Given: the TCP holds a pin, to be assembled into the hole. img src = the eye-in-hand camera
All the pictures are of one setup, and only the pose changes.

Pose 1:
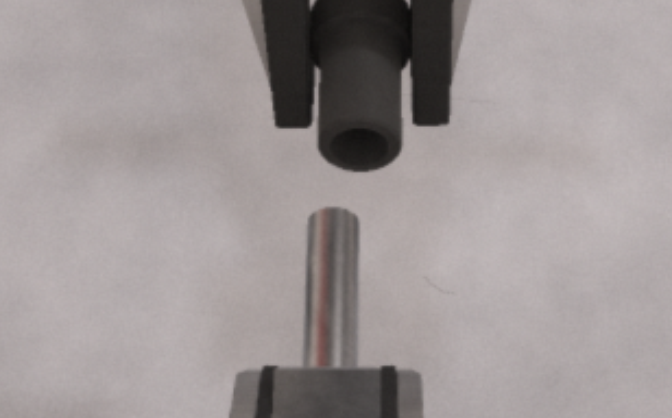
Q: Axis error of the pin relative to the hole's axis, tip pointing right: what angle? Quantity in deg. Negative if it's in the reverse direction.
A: 0
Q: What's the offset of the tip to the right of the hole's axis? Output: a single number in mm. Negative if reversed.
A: -3.3
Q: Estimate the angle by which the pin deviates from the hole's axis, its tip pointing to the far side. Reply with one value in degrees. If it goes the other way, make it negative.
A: 0

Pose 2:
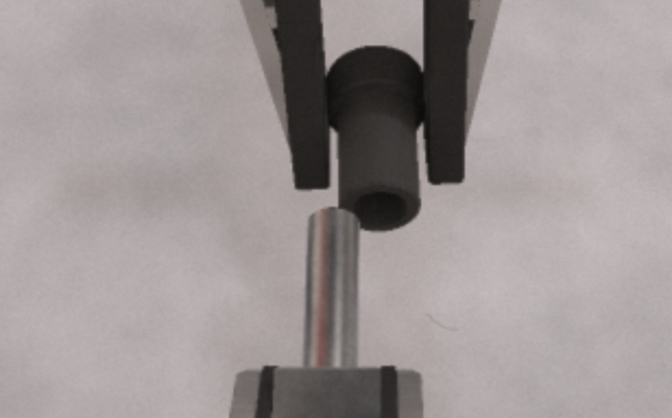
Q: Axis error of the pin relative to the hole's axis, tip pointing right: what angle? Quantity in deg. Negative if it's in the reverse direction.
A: 2
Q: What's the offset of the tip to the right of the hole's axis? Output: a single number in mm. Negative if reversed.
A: -6.3
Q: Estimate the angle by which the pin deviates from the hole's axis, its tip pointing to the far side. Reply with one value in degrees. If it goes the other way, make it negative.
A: 0

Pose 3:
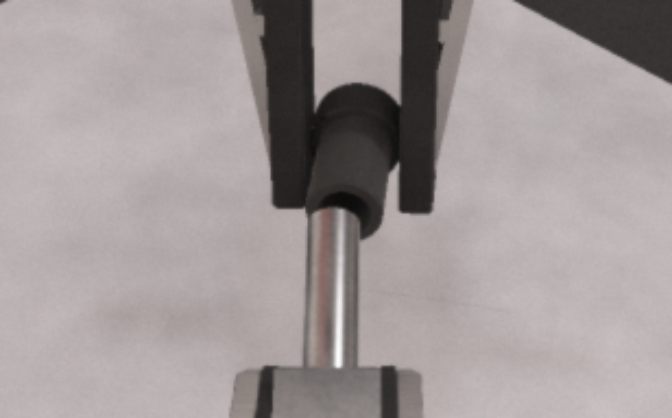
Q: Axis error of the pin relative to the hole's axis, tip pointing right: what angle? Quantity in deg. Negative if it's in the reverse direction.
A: -7
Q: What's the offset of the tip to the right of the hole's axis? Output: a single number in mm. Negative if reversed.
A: -1.3
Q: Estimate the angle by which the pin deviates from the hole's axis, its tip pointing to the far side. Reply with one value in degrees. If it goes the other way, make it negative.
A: -15

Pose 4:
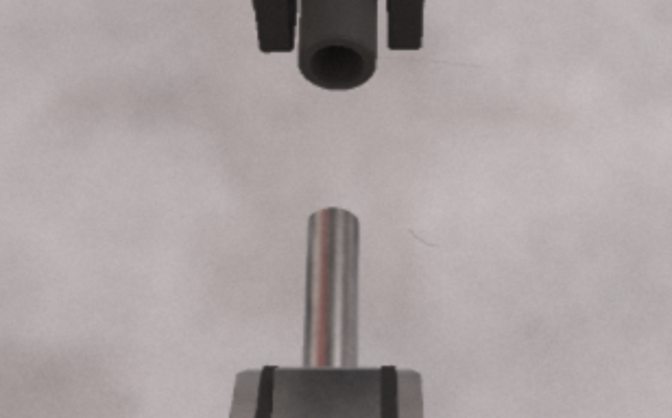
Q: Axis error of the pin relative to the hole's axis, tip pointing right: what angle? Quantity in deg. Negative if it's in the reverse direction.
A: 0
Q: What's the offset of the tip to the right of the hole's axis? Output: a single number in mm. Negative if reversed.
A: 0.0
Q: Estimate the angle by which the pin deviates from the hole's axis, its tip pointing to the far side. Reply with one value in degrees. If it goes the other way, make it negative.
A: 0
